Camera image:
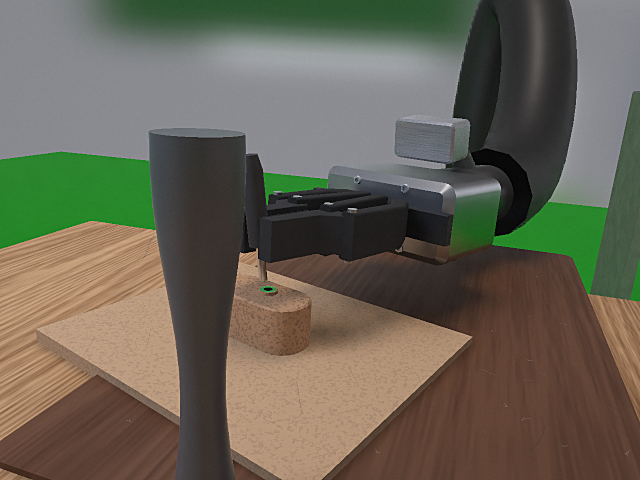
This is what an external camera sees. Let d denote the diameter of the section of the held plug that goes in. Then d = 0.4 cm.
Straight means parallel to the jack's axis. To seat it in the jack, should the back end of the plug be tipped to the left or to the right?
right
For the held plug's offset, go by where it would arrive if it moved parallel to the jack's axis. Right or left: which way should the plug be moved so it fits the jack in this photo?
right
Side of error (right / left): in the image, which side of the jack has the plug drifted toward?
Left
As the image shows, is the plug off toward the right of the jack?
No
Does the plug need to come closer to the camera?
No.
